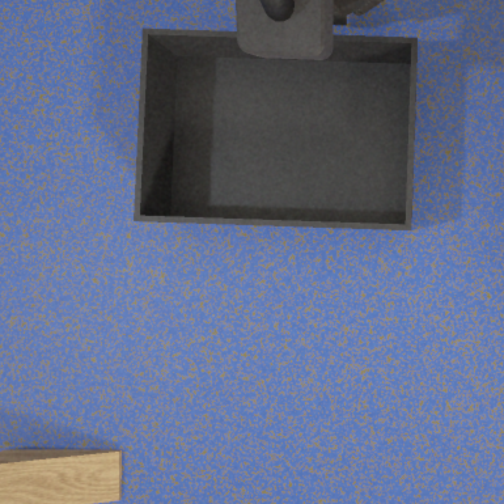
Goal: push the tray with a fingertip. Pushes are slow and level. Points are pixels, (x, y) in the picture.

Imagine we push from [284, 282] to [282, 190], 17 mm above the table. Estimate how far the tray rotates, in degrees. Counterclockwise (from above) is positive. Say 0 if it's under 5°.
0
